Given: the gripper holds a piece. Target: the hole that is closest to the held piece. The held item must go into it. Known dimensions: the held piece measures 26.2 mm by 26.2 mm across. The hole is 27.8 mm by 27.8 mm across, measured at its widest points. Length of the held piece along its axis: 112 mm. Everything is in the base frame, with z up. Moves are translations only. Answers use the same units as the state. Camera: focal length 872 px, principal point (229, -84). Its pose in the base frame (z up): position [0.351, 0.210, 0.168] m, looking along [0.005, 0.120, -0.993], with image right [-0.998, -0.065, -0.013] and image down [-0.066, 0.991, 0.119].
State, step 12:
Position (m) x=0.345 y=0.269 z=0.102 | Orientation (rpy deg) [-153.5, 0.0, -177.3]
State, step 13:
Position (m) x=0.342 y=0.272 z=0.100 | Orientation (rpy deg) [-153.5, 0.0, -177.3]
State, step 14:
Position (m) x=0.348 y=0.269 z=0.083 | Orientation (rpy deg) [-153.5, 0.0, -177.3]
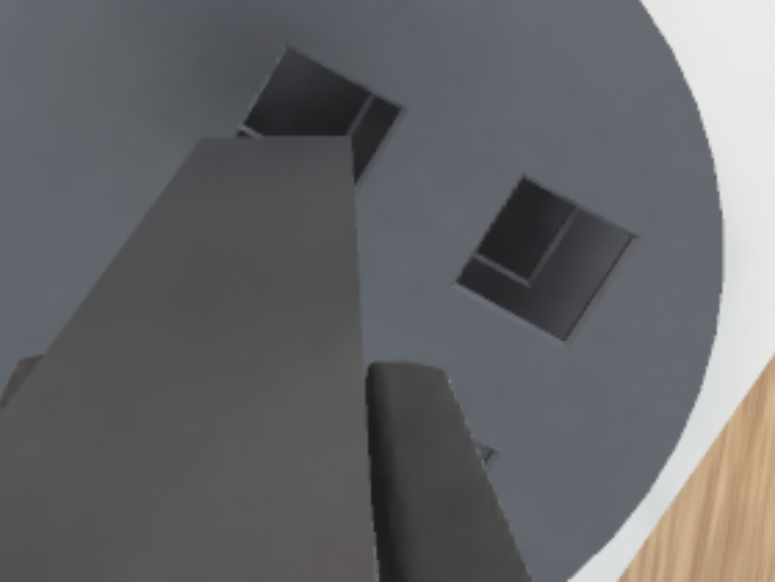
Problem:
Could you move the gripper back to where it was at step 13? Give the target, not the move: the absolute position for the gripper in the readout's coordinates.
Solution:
x=0.342 y=0.272 z=0.100
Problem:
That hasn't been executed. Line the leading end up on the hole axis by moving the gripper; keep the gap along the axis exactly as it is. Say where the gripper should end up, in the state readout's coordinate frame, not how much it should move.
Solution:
x=0.339 y=0.267 z=0.083
